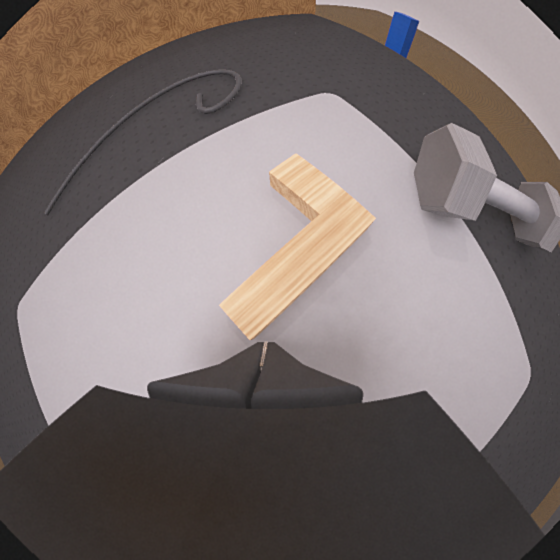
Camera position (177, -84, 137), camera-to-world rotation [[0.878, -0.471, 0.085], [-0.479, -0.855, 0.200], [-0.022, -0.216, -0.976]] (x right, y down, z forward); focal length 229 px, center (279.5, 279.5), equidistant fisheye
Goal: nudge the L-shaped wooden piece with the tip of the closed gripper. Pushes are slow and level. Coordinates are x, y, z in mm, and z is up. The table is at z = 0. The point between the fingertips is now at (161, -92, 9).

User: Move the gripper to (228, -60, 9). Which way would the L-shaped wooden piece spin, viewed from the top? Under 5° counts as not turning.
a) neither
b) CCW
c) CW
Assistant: a
